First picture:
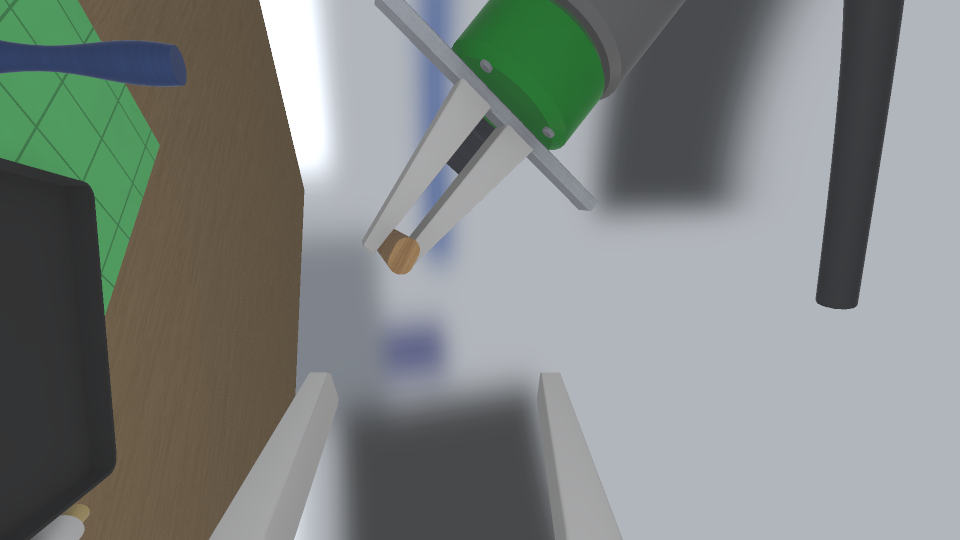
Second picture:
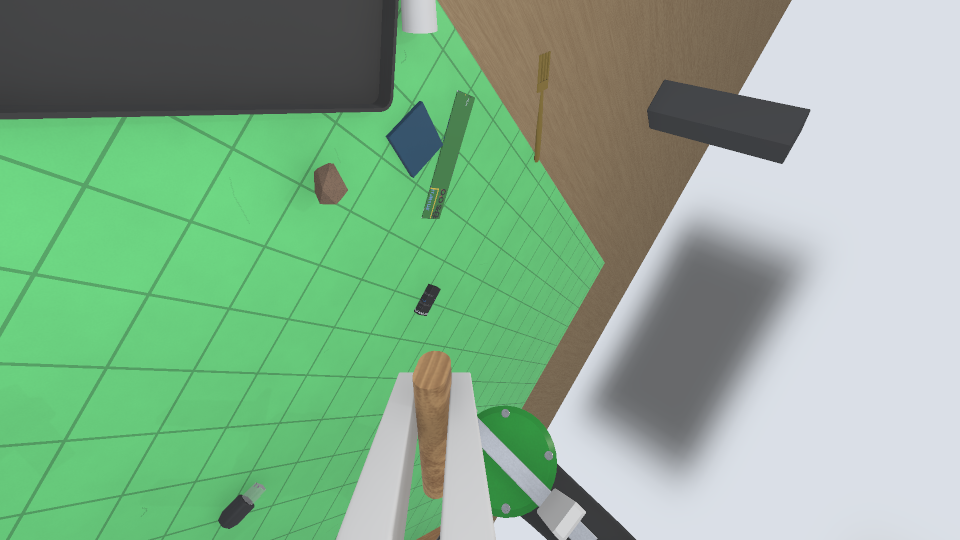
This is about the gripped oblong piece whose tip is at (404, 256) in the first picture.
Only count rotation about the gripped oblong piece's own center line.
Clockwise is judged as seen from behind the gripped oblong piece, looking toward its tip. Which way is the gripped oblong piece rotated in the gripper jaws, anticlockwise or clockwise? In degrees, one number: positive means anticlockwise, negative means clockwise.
-11

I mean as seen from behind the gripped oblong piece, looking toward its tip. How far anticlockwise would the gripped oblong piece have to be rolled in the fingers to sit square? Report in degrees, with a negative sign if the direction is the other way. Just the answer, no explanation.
+11

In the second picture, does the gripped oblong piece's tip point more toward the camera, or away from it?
away

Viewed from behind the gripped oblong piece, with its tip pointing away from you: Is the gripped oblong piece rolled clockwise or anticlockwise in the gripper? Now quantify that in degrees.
clockwise, 11°
